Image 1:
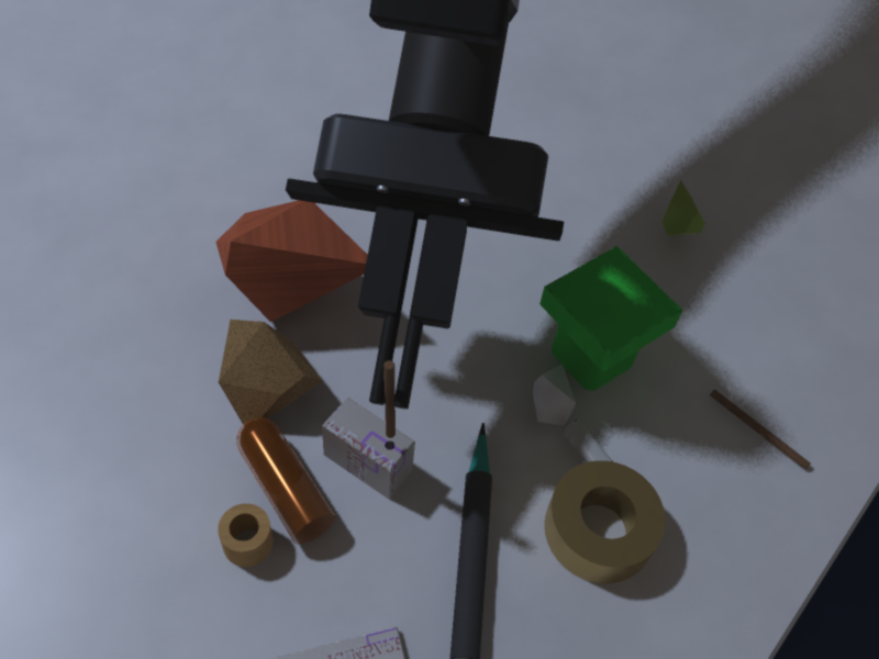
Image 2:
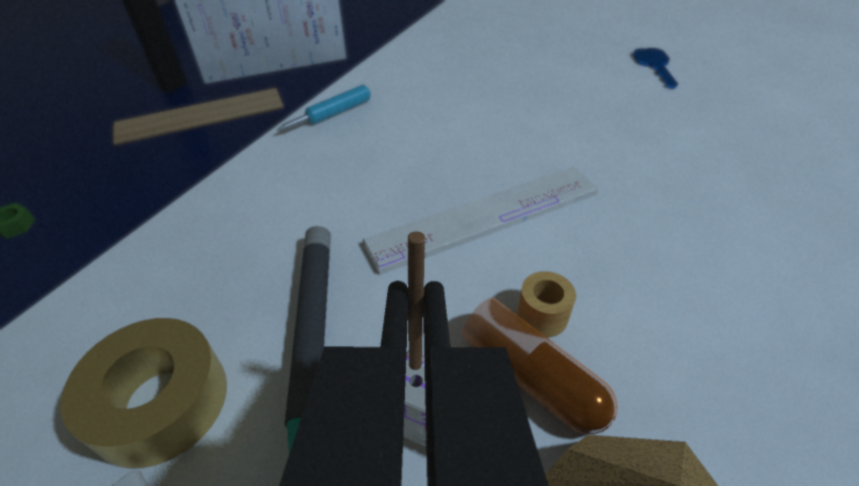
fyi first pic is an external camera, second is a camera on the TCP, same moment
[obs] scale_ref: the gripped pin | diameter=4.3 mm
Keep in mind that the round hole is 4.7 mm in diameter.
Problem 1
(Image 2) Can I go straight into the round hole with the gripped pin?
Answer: Yes. It's lined up and straight, so guide it straight in.
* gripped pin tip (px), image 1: (390, 434)
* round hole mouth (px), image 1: (389, 445)
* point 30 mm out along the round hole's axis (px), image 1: (391, 411)
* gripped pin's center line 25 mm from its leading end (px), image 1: (390, 406)
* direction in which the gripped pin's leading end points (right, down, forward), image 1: [-0.03, 0.56, 0.83]
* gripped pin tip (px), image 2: (415, 365)
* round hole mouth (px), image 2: (416, 380)
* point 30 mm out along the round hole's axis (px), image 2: (413, 331)
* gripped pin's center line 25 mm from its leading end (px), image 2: (415, 318)
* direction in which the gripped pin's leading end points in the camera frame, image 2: [-0.01, 0.70, 0.71]
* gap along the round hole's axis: 11 mm
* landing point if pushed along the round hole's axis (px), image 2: (416, 380)
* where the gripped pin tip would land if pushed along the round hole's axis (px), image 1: (389, 445)
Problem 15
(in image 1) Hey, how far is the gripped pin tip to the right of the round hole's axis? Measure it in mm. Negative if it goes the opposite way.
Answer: 0
